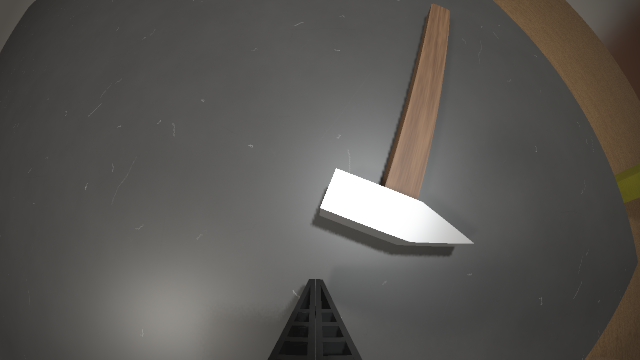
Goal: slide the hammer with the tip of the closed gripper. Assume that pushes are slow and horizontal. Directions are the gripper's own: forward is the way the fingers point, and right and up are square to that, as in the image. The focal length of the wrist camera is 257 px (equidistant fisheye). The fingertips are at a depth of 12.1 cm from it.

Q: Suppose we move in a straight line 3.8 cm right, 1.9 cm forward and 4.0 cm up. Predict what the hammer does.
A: It slides along with almost no turn.

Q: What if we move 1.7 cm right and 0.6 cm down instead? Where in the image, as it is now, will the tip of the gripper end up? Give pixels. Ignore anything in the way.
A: (348, 303)

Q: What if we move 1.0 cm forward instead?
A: (315, 284)
